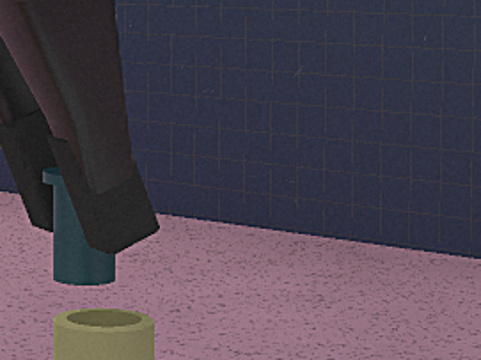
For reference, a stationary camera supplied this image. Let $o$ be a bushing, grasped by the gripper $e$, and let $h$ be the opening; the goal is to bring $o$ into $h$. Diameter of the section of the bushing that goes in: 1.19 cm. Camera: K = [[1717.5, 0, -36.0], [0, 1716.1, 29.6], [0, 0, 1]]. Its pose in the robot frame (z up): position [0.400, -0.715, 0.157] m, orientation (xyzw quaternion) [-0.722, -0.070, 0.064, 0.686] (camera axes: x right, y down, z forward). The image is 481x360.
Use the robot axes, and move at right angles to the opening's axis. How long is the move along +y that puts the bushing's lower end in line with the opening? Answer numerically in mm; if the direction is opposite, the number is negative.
-23.4
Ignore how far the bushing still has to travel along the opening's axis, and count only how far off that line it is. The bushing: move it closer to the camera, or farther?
Closer
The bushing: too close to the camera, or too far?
Too far
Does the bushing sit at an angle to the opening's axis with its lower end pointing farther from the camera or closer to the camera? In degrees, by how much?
0°
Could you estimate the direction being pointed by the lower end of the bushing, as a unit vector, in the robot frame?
[0.00, 0.00, -1.00]
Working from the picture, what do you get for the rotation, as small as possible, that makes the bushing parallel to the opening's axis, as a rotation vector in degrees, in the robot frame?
[0, 0, 0]
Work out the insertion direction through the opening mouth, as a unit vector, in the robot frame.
[0.00, 0.00, -1.00]
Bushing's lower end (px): (84, 279)
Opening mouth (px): (103, 318)
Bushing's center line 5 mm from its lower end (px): (84, 253)
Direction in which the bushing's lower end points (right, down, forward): [0.00, 1.00, 0.05]
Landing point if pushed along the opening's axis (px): (84, 290)
